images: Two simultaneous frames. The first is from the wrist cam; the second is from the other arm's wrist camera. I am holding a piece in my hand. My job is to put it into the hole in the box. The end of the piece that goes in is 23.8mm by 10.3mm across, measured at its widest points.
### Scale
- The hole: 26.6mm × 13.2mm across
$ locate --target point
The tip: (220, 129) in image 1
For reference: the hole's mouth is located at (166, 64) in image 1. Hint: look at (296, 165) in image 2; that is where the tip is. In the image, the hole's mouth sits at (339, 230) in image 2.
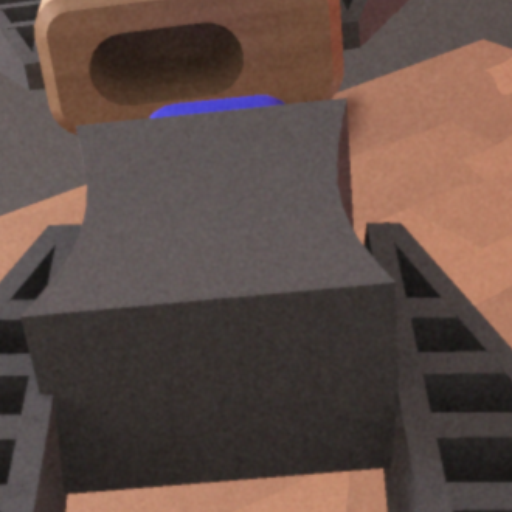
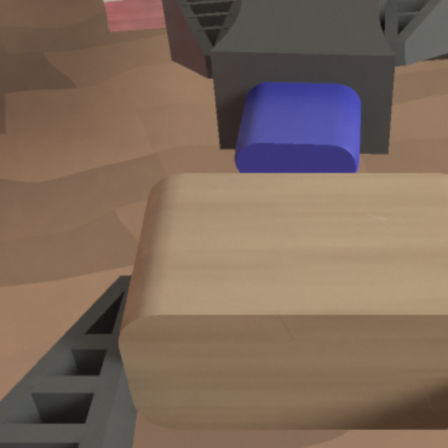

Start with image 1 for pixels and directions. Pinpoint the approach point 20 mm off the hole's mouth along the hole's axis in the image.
(168, 107)

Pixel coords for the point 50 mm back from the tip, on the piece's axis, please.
(219, 305)

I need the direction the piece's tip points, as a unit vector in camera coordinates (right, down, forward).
[0.00, -0.51, 0.86]

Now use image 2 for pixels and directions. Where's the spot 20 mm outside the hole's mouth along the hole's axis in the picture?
(337, 157)

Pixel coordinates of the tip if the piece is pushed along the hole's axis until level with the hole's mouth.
(294, 246)

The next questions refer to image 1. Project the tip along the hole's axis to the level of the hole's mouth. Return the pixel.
(212, 79)

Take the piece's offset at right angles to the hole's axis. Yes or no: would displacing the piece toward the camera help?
Yes

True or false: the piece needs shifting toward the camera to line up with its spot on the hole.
True

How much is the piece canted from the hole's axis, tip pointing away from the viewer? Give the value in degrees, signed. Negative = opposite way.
-1

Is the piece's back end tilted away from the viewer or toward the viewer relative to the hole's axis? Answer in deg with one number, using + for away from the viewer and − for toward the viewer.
1

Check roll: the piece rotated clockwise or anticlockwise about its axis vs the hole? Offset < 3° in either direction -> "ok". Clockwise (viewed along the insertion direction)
ok

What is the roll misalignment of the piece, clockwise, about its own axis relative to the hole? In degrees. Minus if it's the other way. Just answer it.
0

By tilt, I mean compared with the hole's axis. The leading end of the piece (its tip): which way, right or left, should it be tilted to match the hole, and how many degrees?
Left, 3°

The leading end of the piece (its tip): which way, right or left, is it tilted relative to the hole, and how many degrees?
Right, 3°

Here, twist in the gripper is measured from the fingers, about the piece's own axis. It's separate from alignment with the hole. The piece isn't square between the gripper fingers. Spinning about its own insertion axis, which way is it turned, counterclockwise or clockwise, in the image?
counterclockwise

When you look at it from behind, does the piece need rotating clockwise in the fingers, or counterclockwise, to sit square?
clockwise

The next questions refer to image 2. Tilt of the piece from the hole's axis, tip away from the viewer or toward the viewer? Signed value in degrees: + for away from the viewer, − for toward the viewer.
-1
